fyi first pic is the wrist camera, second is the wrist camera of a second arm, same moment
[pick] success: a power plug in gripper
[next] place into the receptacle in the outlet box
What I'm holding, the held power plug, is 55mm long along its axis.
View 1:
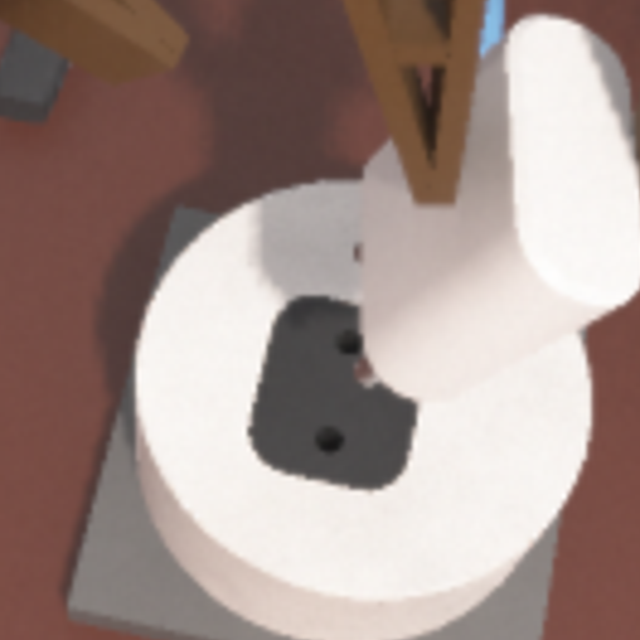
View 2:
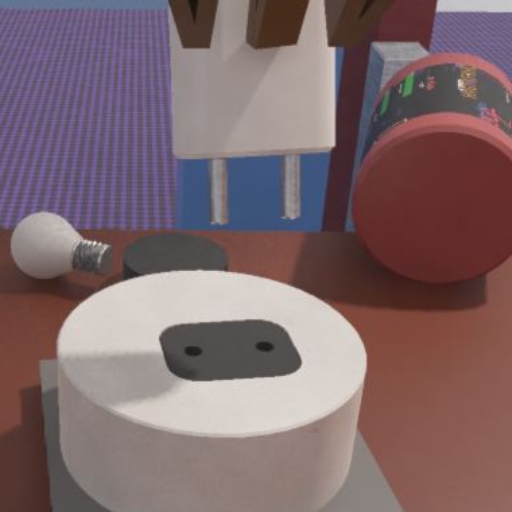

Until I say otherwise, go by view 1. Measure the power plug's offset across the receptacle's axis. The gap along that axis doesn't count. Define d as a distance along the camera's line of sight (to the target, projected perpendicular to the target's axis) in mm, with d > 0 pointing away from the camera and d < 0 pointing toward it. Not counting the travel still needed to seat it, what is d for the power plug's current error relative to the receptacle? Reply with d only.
-4.0
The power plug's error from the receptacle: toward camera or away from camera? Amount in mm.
Toward camera, 4.0 mm.
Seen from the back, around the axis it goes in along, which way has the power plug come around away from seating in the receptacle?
Counterclockwise
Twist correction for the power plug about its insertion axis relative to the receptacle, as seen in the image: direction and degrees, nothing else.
clockwise 12°
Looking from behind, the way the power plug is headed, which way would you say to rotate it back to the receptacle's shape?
Clockwise.
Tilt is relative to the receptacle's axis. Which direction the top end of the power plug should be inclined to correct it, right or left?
It should be inclined to the left.
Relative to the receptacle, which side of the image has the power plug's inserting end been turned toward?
Left
